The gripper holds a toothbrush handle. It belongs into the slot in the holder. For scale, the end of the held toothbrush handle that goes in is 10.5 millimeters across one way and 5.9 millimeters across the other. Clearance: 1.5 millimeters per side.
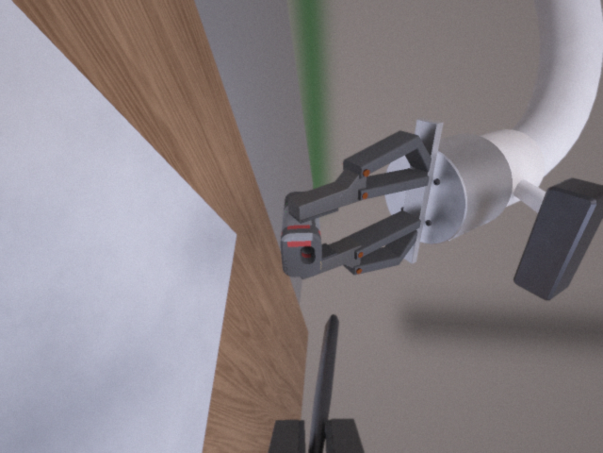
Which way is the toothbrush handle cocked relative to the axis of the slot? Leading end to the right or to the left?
right
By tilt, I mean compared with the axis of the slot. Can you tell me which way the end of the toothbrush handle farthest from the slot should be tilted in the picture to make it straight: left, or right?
Right
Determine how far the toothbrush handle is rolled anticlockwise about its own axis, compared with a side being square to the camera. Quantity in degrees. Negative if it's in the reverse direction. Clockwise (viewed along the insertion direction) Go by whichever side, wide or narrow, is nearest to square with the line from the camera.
-17.5
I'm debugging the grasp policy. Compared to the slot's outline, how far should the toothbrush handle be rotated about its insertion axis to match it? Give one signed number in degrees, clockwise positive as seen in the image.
-21.8°
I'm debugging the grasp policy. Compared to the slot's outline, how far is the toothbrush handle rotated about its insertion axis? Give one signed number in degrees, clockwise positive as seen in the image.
21.8°
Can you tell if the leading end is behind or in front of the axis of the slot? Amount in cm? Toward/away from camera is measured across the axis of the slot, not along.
behind, 2.4 cm
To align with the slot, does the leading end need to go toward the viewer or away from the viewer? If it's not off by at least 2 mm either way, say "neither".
toward
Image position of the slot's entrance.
(307, 255)
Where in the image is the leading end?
(332, 318)
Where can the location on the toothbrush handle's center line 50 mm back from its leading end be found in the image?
(320, 414)
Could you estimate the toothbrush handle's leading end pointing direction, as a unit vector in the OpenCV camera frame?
[0.19, -0.53, 0.83]
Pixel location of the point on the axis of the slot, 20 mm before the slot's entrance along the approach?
(308, 278)
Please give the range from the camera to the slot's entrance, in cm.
17.6 cm
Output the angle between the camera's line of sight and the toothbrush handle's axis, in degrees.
49.2°
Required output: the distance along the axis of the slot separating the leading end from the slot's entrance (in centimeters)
2.6 cm
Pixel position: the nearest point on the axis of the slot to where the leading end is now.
(308, 286)
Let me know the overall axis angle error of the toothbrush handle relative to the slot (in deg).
10.9°
